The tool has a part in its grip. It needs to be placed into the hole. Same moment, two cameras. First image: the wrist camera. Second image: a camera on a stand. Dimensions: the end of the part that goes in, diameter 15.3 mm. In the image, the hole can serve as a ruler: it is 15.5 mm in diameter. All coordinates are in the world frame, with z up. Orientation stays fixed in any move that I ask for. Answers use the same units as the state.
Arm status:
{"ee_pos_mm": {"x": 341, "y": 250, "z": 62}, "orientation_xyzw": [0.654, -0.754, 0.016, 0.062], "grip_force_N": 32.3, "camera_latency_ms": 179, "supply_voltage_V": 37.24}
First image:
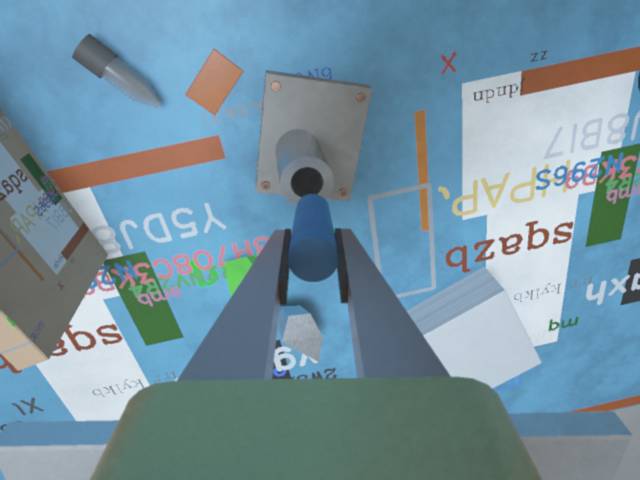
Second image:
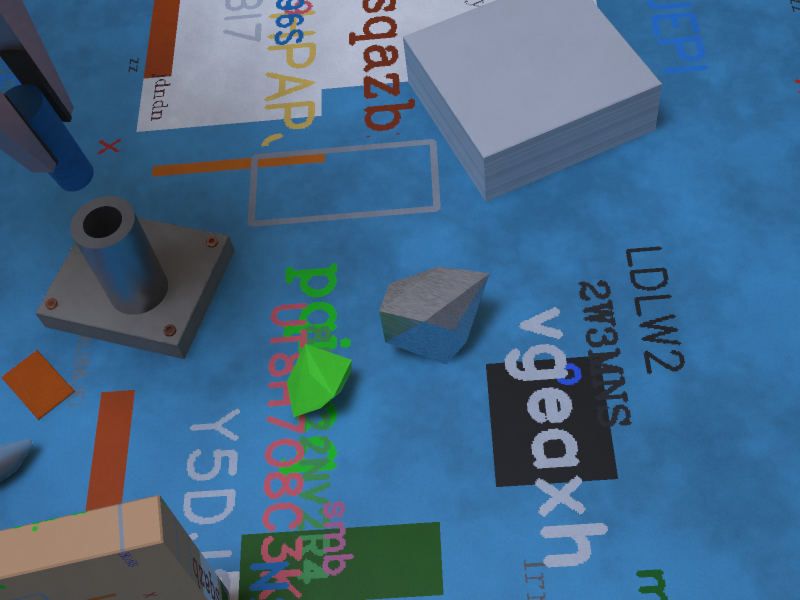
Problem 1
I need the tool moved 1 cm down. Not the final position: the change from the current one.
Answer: {"x": 0, "y": 0, "z": -10}

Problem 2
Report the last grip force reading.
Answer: 32.3 N
